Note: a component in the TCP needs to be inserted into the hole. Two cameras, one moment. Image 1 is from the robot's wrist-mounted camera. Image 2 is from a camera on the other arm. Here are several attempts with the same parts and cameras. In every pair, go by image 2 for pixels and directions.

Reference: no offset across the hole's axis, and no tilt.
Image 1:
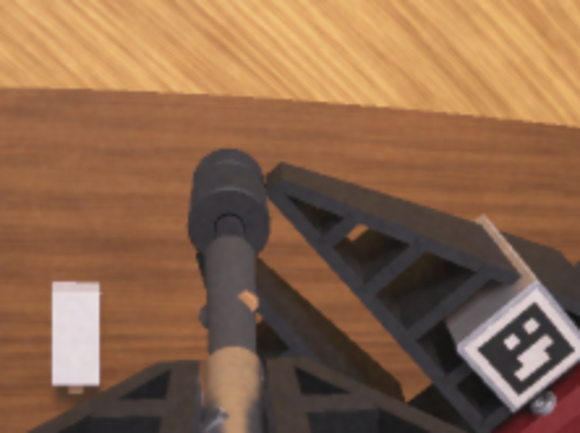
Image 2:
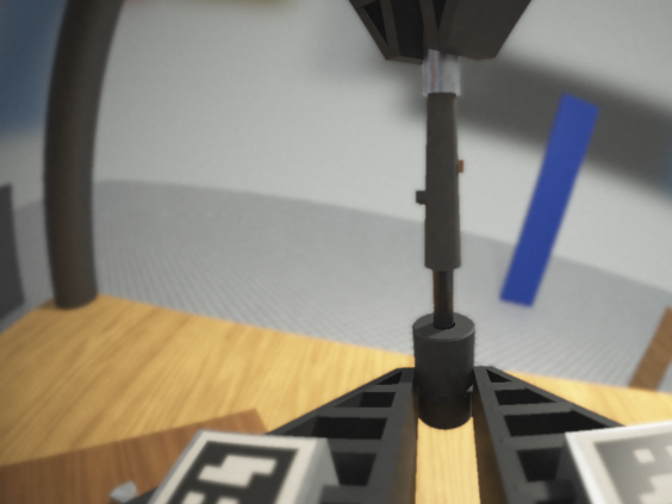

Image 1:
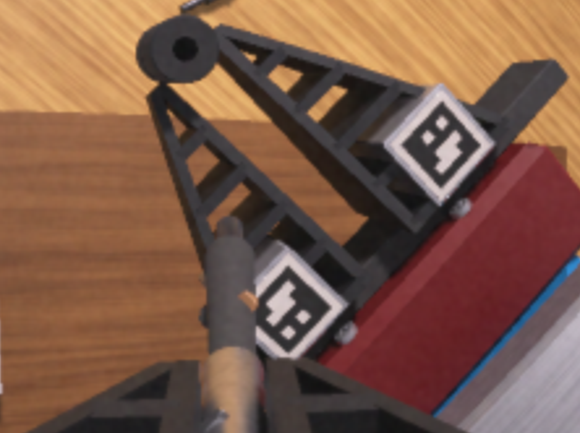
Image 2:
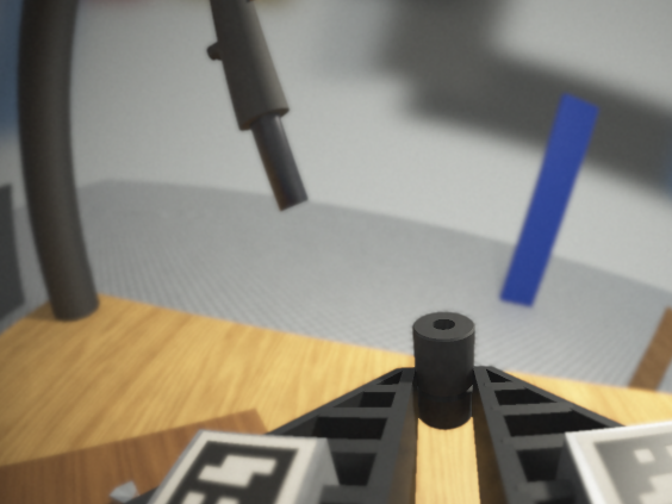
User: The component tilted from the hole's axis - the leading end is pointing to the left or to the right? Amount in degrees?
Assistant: 16 deg right

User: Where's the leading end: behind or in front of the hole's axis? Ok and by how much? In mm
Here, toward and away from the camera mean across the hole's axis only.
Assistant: 17.3 mm in front

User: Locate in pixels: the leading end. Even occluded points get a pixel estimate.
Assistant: x=294, y=206

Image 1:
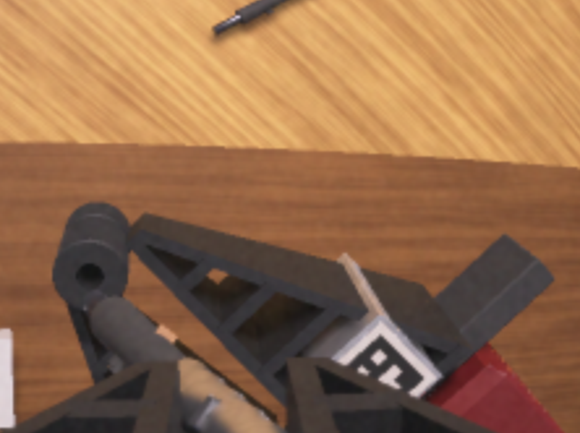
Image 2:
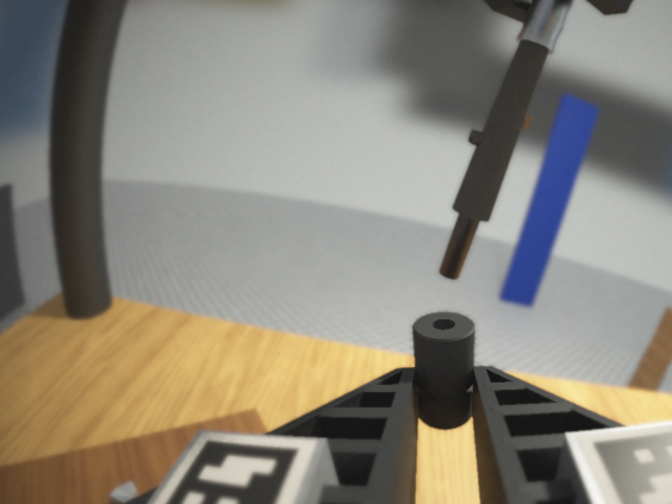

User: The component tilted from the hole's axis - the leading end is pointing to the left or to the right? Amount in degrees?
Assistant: 18 deg left

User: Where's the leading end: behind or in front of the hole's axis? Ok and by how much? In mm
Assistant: 1.1 mm in front

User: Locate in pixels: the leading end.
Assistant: x=448, y=274

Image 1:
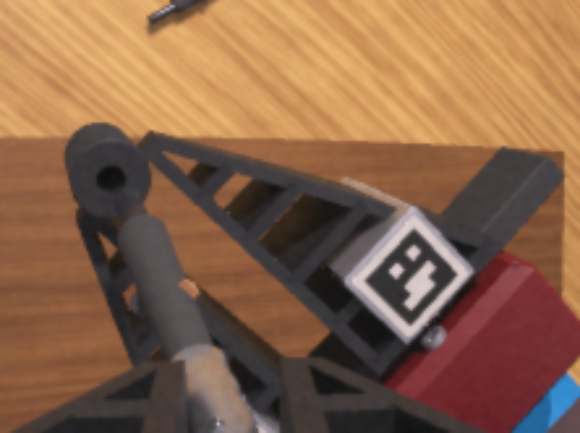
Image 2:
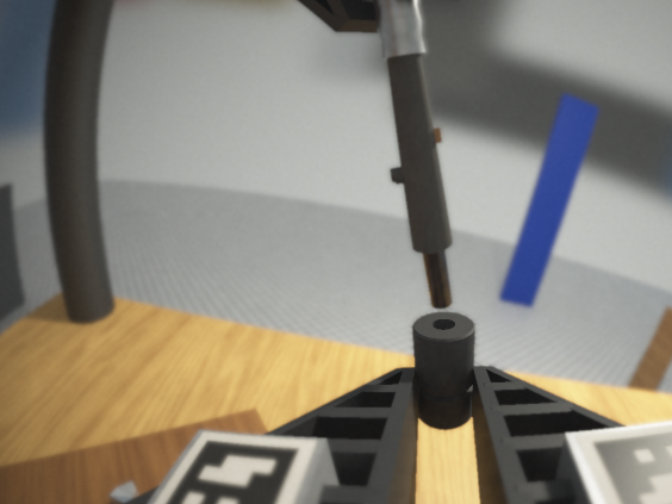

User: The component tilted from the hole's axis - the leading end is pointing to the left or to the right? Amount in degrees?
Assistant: 7 deg right

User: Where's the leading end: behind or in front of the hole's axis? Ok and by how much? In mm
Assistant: 2.8 mm in front

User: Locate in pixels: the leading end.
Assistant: x=441, y=303

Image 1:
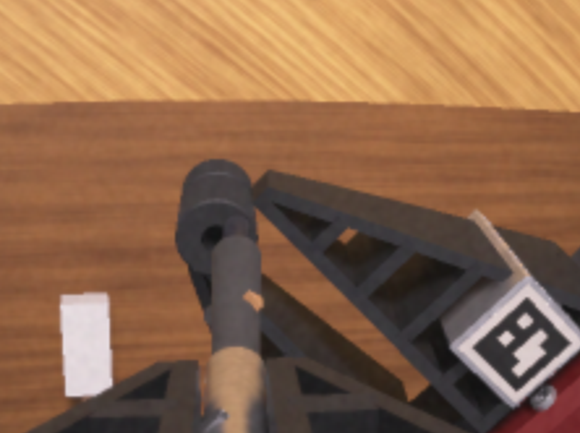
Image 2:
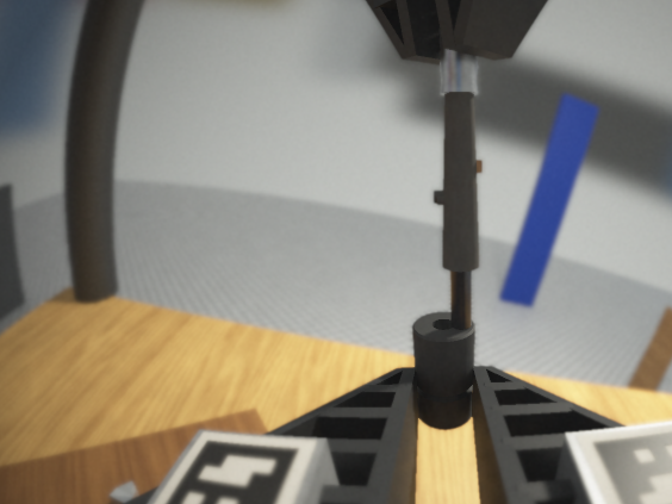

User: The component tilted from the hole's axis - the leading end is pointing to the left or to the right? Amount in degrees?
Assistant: 1 deg right

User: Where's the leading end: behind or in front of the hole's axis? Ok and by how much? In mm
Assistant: 0.8 mm in front

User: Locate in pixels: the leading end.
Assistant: x=461, y=325
